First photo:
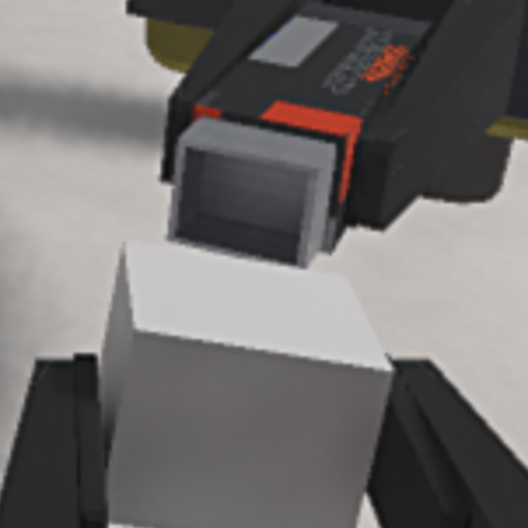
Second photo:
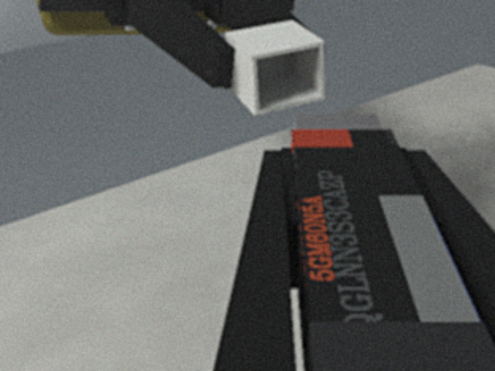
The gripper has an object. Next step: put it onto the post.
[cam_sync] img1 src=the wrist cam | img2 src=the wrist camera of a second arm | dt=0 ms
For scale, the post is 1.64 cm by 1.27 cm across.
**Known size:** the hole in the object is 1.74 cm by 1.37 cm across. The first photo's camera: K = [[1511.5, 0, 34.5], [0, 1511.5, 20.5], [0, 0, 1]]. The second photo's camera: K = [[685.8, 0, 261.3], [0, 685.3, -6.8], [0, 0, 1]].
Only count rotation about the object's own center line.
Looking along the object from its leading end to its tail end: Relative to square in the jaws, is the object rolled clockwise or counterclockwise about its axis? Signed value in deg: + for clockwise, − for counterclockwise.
-10
